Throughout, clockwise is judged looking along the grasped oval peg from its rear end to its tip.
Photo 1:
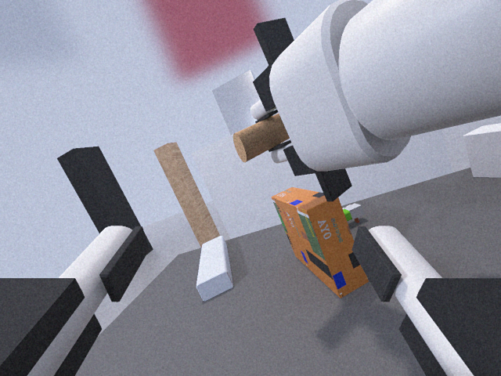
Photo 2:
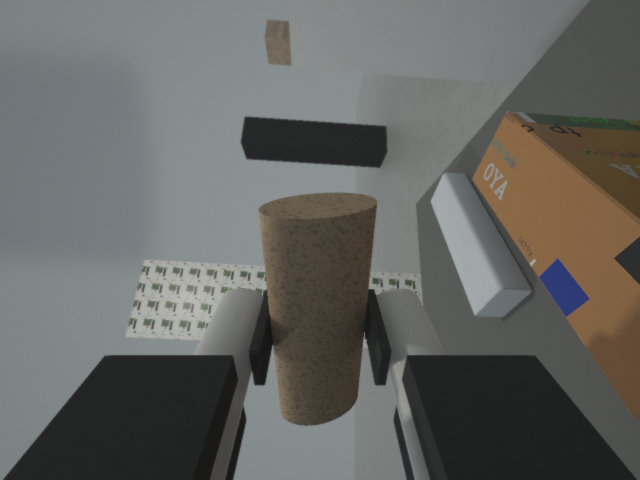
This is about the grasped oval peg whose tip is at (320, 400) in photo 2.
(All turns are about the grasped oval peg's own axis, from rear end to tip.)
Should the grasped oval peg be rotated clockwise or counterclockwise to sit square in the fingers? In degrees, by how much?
Clockwise, 16.6 degrees
